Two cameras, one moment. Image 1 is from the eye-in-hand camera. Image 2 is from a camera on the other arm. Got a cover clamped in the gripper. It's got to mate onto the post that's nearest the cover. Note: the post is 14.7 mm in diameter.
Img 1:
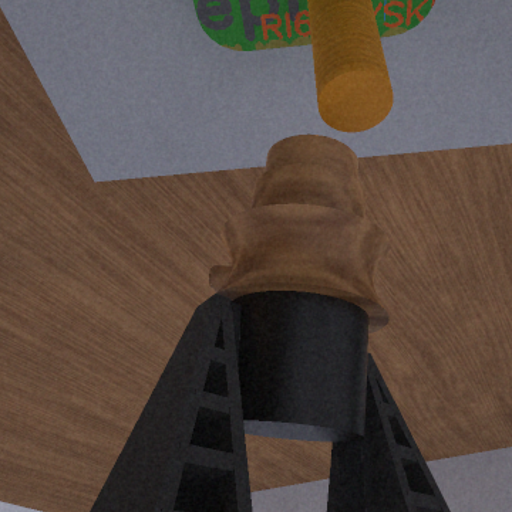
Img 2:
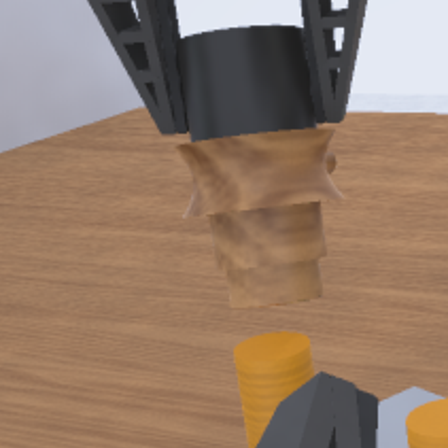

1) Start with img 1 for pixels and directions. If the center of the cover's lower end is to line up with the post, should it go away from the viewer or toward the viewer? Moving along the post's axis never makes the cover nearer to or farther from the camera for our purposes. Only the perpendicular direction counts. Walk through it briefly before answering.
Img 1: leading end at [312, 160], post at [355, 103]
Img 2: leading end at [277, 301], post at [271, 346]
Let g be the gap along the axis, d the offset away from img 1's camera, and s the offset to the right in img 1
s ≈ -9.9 mm
In img 1 it looks 9.6 mm out along the axis: 0.62 g + 0.78 d + 0.06 s = 9.6
In img 2 it looks 8.7 mm out along the axis: 0.93 g + 0.3 d - 0.21 s = 8.7
Solving: g = 3.9 mm, d = 10.0 mm
Answer: toward
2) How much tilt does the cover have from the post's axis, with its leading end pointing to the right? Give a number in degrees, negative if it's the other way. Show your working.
Leading end at [312, 160]
50 mm back along its center line: [290, 410]
If it were straight, that would be at [331, 390]
The difference has a component of 48.4 px to the left
At about 6.24 px/mm, that's 48.4 / 6.24 = 7.8 mm
Its tail end leans asin(7.8 / 50) = 9° that way, so its leading end points to the right
Answer: 9
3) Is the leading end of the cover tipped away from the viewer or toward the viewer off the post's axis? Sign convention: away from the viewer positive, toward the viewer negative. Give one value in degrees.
-12
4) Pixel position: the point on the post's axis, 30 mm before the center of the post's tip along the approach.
[374, 220]
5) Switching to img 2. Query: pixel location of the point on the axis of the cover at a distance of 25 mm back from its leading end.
[260, 178]
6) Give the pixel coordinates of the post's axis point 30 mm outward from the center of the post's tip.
[249, 196]
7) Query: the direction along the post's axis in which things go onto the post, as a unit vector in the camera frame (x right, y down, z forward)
[0.07, 0.94, 0.33]
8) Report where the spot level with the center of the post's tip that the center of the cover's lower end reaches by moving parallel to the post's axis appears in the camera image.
[280, 319]
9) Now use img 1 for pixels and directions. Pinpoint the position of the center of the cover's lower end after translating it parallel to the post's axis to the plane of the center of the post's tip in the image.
[311, 148]
